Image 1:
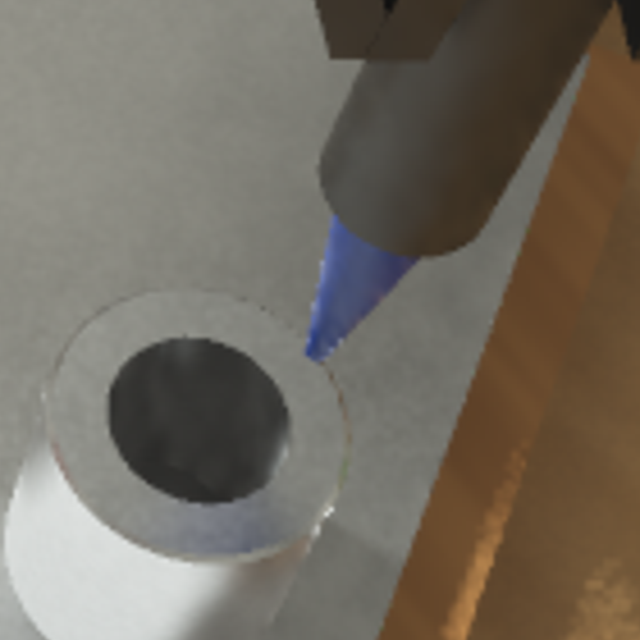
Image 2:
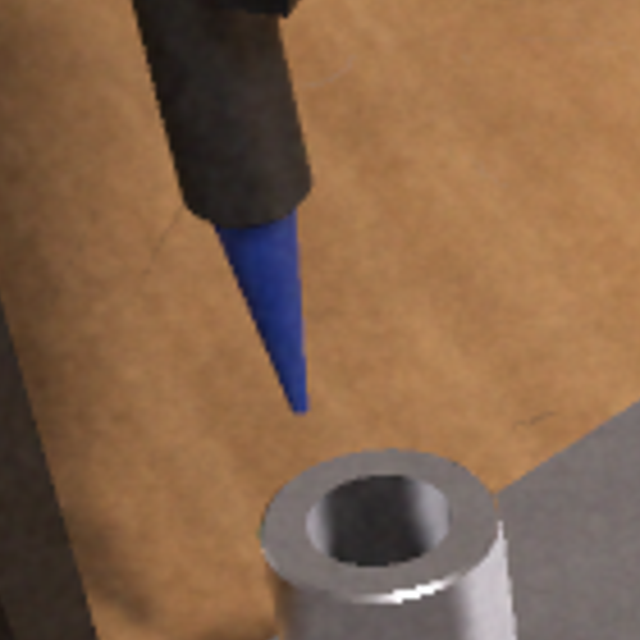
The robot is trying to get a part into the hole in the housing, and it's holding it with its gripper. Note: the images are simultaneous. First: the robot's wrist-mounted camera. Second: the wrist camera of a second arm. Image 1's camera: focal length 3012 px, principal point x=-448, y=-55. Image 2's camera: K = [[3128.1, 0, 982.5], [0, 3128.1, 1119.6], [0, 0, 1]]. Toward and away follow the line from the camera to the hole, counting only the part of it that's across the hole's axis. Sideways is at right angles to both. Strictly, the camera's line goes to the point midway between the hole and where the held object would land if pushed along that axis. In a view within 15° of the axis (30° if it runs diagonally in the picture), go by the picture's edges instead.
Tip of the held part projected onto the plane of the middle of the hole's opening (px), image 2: x=317, y=508
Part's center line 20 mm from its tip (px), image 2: x=243, y=173
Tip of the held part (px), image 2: x=299, y=409
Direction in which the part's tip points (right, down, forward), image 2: [0.02, 0.64, 0.77]
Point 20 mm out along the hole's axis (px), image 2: x=344, y=296

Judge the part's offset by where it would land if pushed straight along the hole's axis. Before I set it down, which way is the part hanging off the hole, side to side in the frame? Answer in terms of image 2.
Left

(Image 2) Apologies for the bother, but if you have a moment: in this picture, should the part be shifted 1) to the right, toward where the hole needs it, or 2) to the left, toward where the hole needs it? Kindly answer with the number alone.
1
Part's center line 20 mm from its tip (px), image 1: x=411, y=171
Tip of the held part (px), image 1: x=315, y=352
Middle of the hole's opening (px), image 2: x=379, y=520

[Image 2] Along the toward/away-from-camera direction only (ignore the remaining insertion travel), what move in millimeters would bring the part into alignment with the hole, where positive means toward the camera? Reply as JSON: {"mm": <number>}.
{"mm": 2.4}

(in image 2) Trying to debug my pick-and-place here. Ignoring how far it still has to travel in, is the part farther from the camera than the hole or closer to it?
Farther

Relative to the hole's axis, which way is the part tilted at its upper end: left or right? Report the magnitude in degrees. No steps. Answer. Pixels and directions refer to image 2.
3° left

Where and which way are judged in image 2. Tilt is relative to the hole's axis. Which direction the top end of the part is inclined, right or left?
It is inclined to the left.
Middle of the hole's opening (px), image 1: x=198, y=419
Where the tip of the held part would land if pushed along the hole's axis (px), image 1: x=283, y=421
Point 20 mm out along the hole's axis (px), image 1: x=263, y=260
